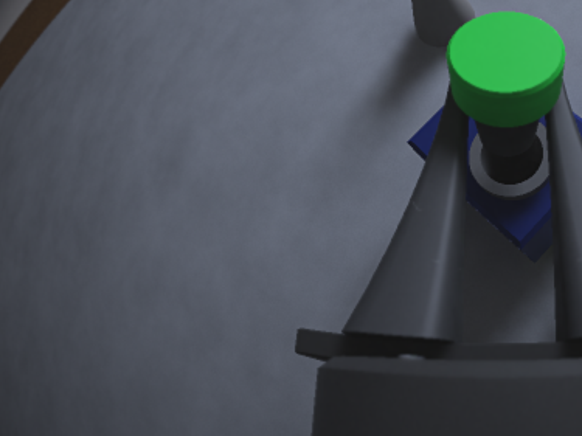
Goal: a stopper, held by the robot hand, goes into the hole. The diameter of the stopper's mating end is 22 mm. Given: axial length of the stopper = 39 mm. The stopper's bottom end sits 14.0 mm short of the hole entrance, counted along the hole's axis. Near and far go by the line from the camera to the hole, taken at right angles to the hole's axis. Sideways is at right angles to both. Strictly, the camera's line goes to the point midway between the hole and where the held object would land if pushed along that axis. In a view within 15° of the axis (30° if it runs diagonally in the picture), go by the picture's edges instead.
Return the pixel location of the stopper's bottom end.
(507, 132)

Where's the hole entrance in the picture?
(511, 154)

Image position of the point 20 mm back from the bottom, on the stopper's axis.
(506, 93)

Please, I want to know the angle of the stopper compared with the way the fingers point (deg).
90

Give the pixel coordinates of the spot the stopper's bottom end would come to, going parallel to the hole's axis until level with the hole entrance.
(514, 148)

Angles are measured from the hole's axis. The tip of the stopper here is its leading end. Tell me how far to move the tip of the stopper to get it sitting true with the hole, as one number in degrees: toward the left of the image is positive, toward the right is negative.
-13°

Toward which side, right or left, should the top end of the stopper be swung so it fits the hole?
left

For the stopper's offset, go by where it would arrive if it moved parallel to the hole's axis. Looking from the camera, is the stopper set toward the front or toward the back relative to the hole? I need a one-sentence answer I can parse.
It is set toward the back.

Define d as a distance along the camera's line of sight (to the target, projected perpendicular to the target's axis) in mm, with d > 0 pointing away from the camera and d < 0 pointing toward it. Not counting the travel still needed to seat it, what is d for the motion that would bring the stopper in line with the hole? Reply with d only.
-1.7

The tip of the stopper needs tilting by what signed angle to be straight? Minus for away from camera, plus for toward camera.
-5°

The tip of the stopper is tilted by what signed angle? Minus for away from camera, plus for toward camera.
+5°
